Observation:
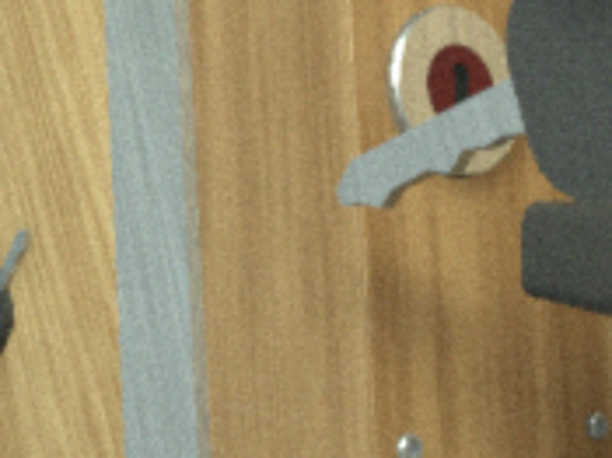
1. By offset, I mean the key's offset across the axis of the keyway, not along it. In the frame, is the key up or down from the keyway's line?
It's down from the line in the frame.

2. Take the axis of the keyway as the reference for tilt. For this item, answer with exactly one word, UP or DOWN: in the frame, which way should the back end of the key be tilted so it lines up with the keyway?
DOWN

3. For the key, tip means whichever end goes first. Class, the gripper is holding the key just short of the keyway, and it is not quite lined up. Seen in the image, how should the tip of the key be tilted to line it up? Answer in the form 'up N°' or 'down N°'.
up 10°

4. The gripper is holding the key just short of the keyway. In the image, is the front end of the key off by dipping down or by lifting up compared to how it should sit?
down

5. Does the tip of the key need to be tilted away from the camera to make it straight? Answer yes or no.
yes

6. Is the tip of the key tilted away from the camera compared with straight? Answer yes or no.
no

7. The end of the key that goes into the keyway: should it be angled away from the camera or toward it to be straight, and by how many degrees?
Away from the camera, 13°

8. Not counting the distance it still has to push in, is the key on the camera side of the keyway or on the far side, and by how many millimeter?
On the camera side, 32 mm.

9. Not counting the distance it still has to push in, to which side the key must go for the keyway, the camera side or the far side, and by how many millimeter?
To the far side, 32 mm.

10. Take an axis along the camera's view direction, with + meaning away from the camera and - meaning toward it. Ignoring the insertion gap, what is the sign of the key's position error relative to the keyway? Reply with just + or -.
-
